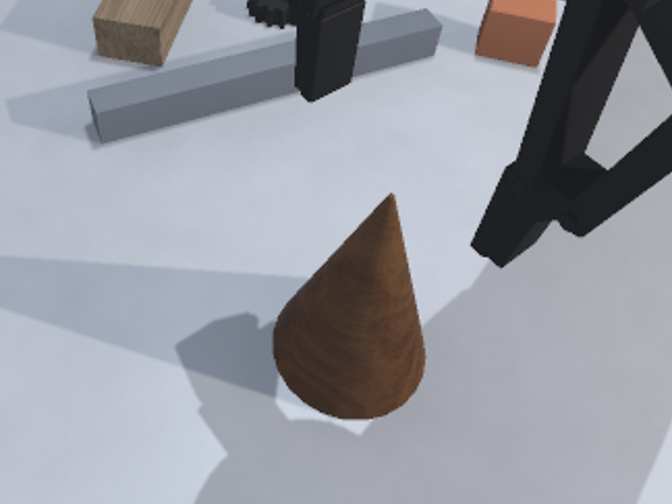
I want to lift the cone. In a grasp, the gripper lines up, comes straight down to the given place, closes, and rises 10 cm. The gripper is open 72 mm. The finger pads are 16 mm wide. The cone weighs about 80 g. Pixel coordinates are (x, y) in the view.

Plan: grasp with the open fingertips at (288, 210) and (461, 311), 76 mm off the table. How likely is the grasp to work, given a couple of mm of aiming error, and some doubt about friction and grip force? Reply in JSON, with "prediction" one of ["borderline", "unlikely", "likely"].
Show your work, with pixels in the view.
Way in: clear.
The fingers overlap it by 30 mm from their tips.
Width at the pads: 19 mm
Once gripped, the pads press on it about 15° from head-on.
Weight: about 80 g
Center of mass: (357, 314), 3 mm horizontally from the middle of where it's gripped
The pads can hold that.
Answer: {"prediction": "likely"}
